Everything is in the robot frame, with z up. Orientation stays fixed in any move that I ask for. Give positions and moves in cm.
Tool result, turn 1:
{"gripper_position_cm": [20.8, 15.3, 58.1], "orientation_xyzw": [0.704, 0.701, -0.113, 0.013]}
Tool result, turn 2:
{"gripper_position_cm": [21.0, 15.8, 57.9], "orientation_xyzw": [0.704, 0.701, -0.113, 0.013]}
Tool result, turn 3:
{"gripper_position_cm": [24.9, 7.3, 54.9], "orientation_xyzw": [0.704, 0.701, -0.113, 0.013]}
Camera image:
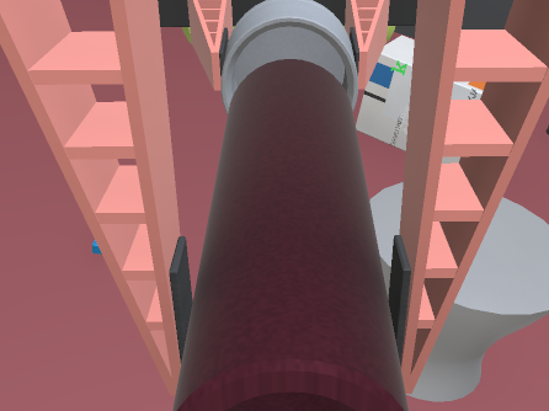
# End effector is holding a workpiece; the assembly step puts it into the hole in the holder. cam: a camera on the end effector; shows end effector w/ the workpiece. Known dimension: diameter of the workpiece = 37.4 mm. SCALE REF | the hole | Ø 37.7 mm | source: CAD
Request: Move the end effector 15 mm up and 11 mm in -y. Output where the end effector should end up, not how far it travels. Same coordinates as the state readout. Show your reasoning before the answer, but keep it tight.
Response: Now at [24.9, 7.3, 54.9]
Move by [0.0, -1.1, 1.5]
x: 24.9 + 0.0 = 24.9
y: 7.3 - 1.1 = 6.2
z: 54.9 + 1.5 = 56.4
=> [24.9, 6.2, 56.4]
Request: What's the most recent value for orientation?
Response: [0.704, 0.701, -0.113, 0.013]
